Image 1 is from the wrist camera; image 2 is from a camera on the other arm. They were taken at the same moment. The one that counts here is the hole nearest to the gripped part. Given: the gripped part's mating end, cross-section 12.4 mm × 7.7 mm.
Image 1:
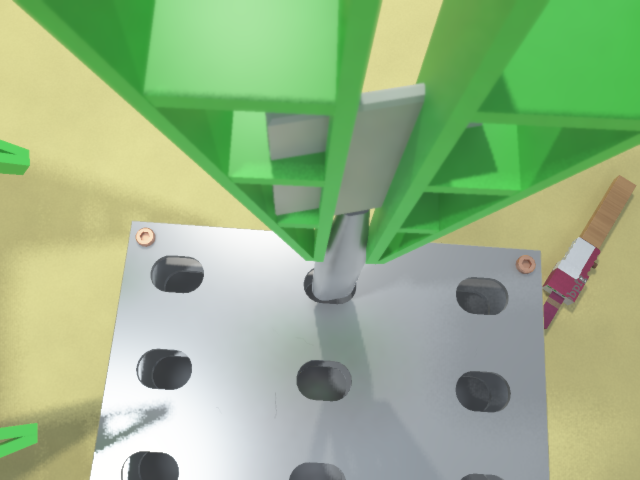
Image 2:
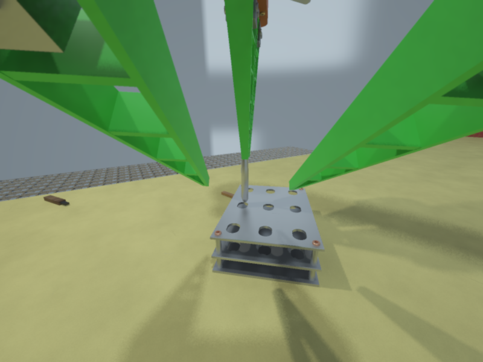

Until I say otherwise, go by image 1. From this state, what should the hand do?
Twist the gripped part 15.1 degrees clockwise, as seen from its back end. Move the gripped part 2.5 mm up in the image. Then push it straight in.
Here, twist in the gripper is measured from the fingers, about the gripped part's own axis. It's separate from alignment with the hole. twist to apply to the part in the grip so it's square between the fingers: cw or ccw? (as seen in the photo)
cw
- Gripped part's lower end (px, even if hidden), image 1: (332, 289)
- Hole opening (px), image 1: (330, 285)
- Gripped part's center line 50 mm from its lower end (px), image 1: (345, 241)
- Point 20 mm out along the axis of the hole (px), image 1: (333, 269)
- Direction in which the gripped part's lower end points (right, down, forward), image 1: [-0.04, 0.29, 0.96]
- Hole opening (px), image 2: (242, 205)
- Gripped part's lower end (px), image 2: (244, 200)
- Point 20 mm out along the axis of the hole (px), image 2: (242, 188)
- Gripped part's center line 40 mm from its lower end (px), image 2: (244, 165)
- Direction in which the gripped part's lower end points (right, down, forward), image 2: [0.01, 0.95, 0.31]
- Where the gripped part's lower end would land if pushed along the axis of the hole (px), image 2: (244, 205)
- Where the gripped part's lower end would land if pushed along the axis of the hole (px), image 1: (331, 292)
